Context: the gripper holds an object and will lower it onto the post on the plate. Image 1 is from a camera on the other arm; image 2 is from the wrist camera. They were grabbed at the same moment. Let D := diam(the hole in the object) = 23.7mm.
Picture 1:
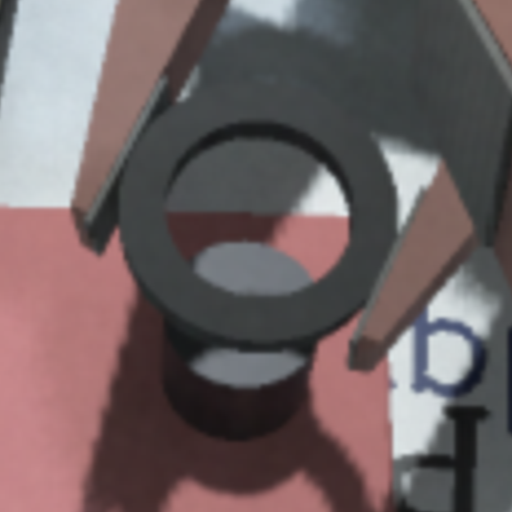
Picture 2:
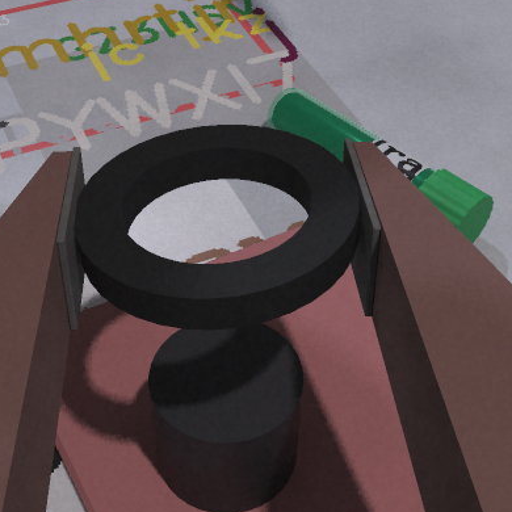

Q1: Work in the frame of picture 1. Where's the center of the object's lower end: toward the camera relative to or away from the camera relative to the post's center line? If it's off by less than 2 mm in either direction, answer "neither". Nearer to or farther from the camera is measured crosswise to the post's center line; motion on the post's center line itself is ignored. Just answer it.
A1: neither
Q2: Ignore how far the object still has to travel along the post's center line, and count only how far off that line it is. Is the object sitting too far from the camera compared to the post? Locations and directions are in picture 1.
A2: No
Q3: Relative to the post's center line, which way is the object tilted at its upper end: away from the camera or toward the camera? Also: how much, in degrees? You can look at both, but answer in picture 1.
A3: toward, 7 deg
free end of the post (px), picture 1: [243, 312]
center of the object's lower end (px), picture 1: [256, 222]
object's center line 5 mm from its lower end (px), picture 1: [259, 206]
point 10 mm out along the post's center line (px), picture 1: [248, 280]
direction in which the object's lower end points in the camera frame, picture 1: [0.04, 0.41, 0.91]
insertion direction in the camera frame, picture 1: [0.05, 0.53, 0.85]
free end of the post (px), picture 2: [226, 375]
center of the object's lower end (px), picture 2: [219, 233]
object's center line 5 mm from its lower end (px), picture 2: [216, 201]
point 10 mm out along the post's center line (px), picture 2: [225, 333]
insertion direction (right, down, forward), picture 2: [-0.02, 0.69, 0.73]
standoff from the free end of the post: 29 mm
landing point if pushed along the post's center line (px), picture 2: [221, 368]
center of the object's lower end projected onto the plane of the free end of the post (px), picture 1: [243, 321]
